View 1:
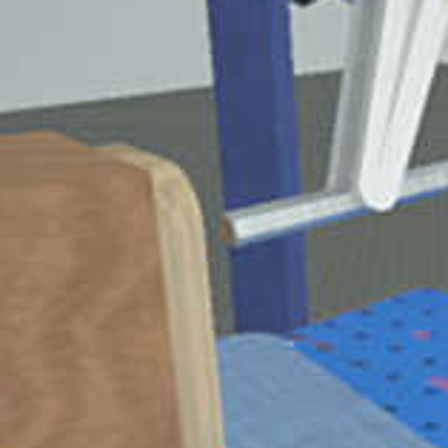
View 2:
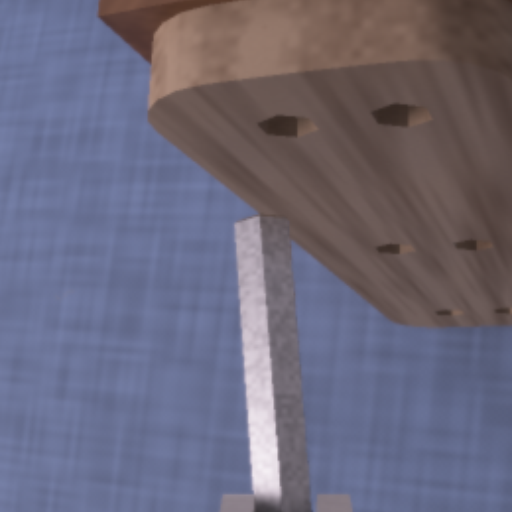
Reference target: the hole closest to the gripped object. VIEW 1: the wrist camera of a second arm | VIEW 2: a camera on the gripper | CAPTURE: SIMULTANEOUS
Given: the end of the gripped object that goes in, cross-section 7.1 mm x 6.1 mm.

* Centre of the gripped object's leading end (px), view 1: (226,230)
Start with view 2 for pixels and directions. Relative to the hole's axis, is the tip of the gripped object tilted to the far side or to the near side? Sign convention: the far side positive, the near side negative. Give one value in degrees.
2.6
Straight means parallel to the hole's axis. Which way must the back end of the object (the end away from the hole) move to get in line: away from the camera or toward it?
Away from the camera
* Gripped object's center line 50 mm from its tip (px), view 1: (405,186)
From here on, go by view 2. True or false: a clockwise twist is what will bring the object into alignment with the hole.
False
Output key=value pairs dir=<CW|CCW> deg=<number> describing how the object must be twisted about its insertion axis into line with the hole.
dir=CCW deg=14.8
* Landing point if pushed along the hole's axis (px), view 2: (264,134)
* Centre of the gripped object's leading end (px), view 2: (262,222)
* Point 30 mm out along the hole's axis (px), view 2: (282,382)
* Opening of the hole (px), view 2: (287,126)
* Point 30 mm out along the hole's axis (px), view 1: (297,204)
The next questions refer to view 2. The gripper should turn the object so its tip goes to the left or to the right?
So the tip goes to the right.
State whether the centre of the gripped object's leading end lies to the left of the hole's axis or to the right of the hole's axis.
Left
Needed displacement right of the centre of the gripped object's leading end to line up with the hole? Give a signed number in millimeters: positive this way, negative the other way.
2.7
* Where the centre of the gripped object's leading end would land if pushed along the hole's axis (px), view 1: (176,240)
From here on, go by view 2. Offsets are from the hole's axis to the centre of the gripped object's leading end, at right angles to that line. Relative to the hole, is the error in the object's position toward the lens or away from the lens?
Away from the lens
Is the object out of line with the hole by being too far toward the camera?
No
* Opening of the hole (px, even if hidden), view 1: (167,228)
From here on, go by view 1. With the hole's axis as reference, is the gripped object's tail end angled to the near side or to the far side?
Far side
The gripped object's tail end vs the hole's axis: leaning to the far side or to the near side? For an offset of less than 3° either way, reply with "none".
Far side
